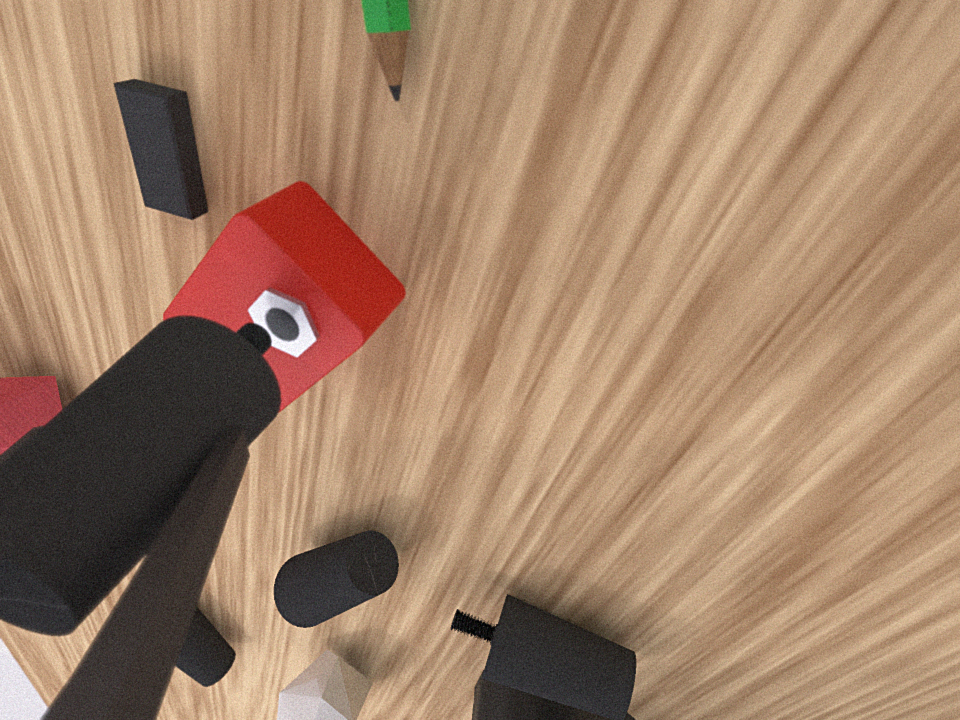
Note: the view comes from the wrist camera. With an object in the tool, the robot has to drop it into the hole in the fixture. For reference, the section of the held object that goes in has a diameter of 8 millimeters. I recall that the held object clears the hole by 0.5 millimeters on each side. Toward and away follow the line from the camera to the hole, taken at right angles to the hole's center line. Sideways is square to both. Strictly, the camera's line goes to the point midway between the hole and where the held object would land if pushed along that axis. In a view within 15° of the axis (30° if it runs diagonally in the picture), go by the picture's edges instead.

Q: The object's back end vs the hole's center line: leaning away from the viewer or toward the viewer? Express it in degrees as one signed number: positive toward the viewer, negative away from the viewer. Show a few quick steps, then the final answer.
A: If it were straight, the object would be seen about 52° from end-on
It's seen about 47° from end-on
Its back end leans 52 - 47 = 5° toward the viewer, so its leading end points away from the viewer
Answer: 5

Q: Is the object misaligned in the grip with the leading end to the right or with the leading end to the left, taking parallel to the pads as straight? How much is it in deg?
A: 12 degrees right

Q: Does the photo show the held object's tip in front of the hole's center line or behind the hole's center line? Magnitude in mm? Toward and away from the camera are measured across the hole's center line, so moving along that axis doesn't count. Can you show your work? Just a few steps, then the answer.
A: Leading end at (257, 336), hole at (281, 324)
Gap along the axis ≈ 6.0 mm
Pushed straight in, it lands at (272, 323)
Its miss has a component of 5.5 px away from the viewer
Scale that way ≈ 2.76 px/mm
Offset = 5.5 / 2.76 = 2.0 mm
Answer: 2.0 mm behind
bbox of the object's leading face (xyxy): [242, 321, 272, 349]
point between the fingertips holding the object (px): (147, 437)
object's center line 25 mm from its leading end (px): (188, 402)
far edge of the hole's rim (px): (272, 332)
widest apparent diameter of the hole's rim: 39 px
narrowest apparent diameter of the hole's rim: 25 px
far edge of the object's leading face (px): (248, 343)
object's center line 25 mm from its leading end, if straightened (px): (179, 401)
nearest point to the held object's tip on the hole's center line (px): (266, 337)
